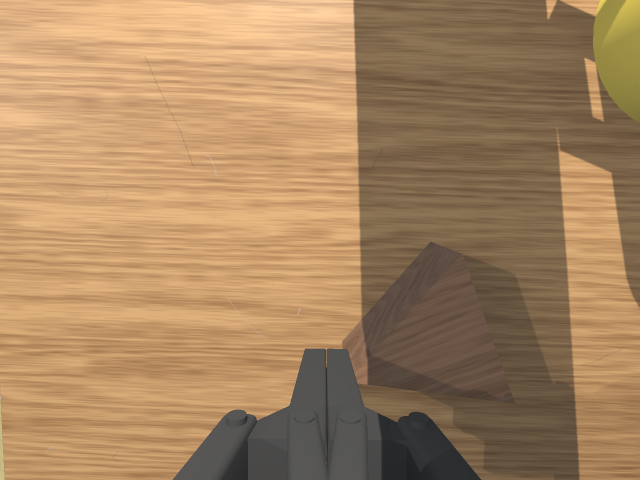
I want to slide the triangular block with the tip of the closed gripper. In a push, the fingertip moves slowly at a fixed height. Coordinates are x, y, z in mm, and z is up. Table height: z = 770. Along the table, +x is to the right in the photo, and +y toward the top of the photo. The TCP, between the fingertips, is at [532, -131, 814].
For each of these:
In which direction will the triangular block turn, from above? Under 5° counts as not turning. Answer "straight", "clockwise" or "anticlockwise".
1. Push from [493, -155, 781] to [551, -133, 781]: straight
